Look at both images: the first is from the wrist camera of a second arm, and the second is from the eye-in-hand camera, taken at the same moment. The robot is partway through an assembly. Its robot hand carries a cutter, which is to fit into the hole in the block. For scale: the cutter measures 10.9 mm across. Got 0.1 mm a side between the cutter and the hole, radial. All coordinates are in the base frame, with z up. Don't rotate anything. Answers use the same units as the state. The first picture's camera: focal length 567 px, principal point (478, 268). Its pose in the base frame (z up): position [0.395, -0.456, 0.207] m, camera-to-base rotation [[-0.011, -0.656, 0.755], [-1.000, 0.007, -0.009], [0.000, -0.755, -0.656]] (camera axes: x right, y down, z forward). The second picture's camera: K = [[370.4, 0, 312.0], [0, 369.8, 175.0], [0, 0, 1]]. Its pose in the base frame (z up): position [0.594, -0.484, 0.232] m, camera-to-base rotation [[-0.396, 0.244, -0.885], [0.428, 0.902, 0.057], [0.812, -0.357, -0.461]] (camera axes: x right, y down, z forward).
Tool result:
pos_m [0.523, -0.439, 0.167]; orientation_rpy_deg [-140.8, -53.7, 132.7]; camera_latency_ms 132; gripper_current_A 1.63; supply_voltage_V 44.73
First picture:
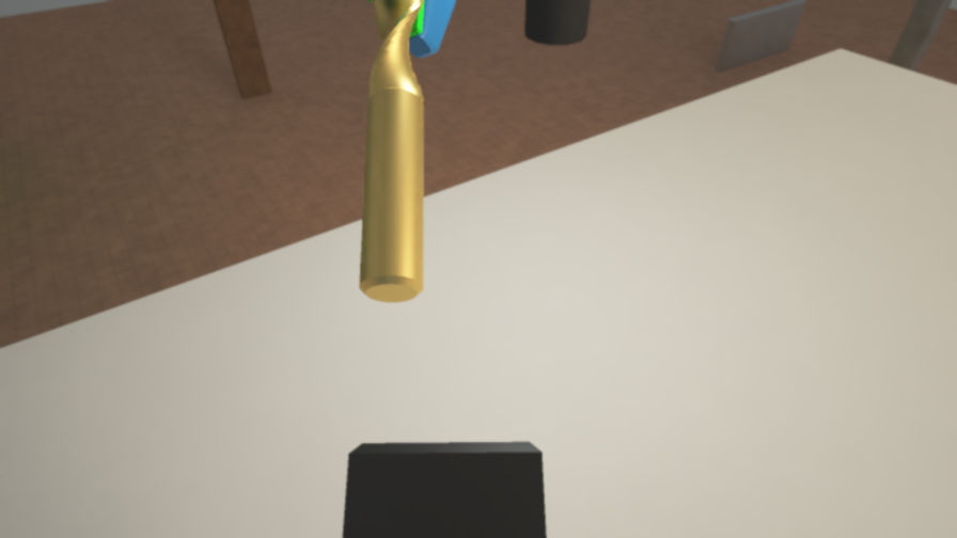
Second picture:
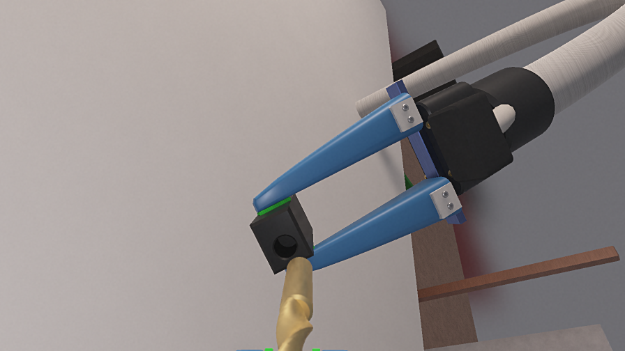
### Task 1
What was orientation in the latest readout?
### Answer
[-140.8, -53.7, 132.7]

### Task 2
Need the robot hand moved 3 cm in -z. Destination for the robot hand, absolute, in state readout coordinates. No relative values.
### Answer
[0.523, -0.439, 0.137]
